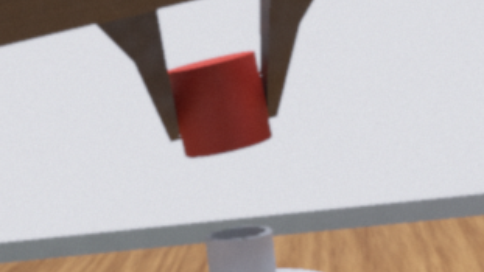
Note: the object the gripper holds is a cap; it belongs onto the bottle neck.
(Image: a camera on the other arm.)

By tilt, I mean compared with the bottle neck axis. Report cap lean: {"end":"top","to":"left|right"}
{"end":"top","to":"left"}
